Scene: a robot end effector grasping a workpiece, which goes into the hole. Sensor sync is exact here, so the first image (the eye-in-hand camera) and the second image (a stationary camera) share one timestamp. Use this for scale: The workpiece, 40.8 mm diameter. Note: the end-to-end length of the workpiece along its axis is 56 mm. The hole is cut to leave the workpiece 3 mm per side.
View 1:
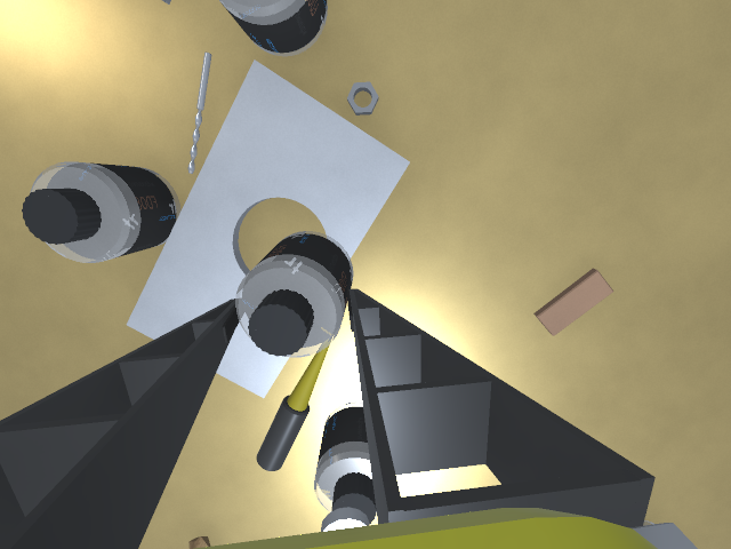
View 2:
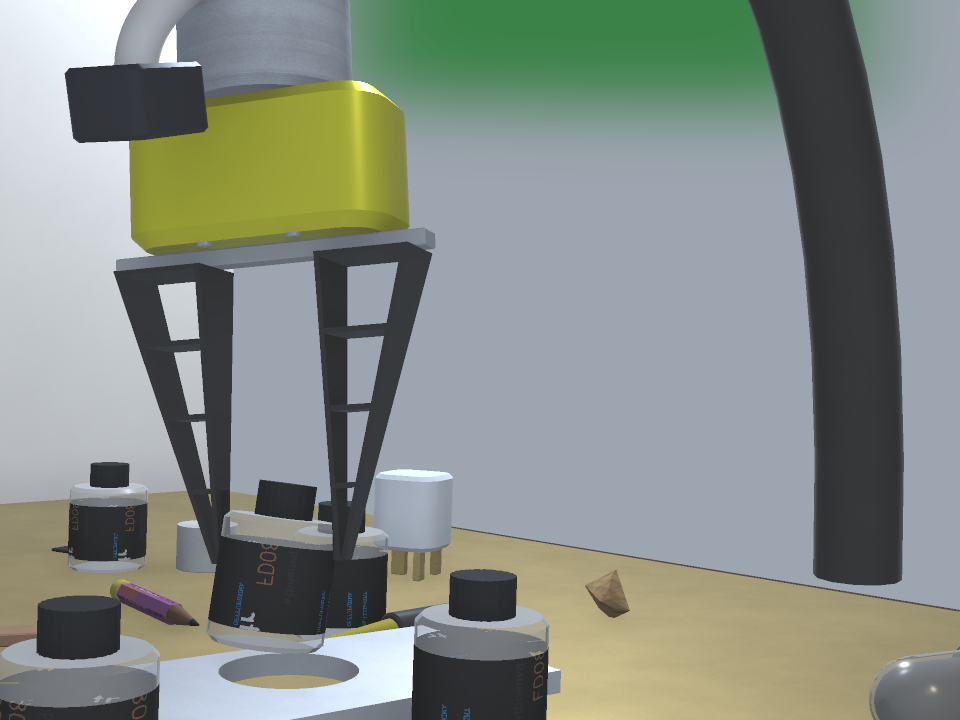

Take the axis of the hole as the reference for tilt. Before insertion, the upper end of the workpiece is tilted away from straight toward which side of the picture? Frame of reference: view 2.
Right
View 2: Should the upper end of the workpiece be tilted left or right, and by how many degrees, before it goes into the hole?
Left, 7 degrees
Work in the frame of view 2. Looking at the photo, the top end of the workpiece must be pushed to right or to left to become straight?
left
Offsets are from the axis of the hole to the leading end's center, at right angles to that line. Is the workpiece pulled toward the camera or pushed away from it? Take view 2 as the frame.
pushed
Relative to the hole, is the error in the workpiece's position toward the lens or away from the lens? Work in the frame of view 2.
Away from the lens
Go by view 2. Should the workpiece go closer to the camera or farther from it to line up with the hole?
Closer
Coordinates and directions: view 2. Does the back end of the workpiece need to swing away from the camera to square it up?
No
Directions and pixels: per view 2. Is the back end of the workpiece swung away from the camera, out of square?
Yes
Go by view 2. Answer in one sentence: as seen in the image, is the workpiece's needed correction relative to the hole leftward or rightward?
Its needed correction is rightward.
